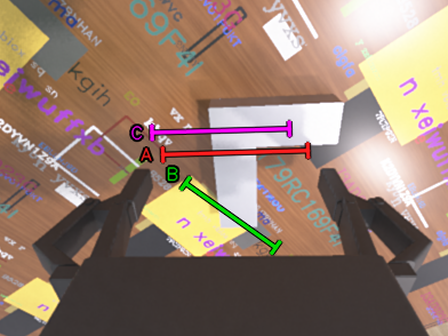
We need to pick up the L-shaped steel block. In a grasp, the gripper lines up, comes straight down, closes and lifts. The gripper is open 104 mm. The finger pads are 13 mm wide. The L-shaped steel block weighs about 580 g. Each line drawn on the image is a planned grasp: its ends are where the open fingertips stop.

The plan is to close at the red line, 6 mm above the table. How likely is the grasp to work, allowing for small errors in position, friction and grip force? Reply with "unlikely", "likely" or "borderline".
likely
